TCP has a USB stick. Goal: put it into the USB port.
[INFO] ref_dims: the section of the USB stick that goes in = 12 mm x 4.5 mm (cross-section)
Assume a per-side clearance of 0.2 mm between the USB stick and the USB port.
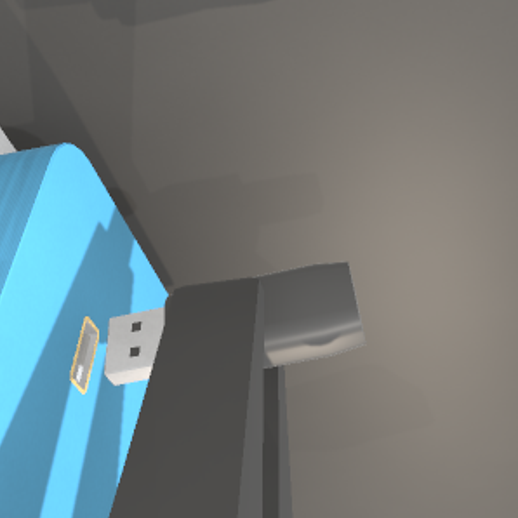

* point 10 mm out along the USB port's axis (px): [135, 349]

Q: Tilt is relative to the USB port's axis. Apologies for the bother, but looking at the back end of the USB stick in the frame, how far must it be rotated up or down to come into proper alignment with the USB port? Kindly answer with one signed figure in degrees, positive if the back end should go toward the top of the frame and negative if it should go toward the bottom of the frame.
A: -5°

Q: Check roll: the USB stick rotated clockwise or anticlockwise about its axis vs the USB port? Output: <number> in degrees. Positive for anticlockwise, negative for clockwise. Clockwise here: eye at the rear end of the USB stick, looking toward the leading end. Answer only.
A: +2
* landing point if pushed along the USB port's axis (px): [85, 354]

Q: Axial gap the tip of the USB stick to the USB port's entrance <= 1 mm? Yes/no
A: no

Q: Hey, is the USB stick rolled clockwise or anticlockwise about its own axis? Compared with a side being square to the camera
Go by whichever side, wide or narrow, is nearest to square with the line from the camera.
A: clockwise
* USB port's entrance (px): [85, 354]
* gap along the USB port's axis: 5 mm
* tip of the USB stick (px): [111, 351]
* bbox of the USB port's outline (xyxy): [71, 318, 97, 391]

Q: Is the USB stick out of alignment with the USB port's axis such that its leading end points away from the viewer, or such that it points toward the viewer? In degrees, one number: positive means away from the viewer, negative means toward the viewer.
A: -3
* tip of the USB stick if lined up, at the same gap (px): [111, 351]
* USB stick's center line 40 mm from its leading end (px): [326, 308]
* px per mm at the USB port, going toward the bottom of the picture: 5.5
